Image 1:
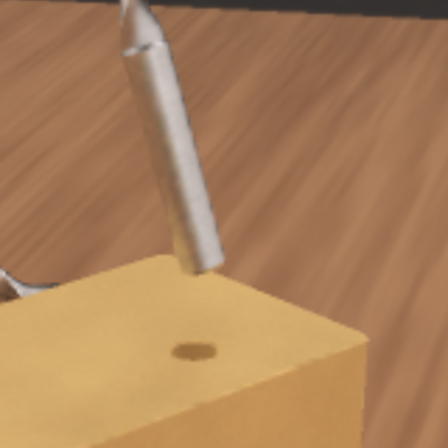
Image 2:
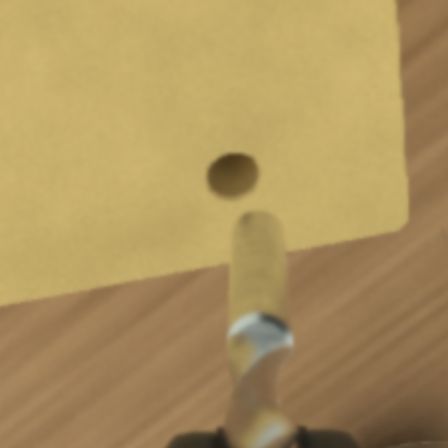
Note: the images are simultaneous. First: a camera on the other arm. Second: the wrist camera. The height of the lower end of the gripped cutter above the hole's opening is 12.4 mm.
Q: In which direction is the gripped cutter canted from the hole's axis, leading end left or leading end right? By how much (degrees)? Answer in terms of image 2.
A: right, 5 deg
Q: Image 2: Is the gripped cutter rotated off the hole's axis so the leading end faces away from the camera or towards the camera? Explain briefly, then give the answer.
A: If it were straight, the gripped cutter would be seen about 37° from end-on
It's seen about 21° from end-on
Its back end leans 37 - 21 = 16° towards the camera, so its leading end points away from the camera
Answer: away
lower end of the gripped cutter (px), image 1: (204,269)
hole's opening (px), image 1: (194,349)
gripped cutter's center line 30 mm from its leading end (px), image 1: (148,61)
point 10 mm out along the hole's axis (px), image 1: (194,286)
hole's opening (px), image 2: (233,176)
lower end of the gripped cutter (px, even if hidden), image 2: (258,233)
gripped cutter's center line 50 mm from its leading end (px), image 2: (261,429)
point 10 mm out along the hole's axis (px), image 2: (244,219)
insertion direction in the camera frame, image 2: [-0.14, -0.59, 0.79]
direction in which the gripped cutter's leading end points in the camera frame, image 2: [0.00, -0.37, 0.93]
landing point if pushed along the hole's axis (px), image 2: (243,179)
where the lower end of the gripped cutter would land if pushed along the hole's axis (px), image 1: (204,349)
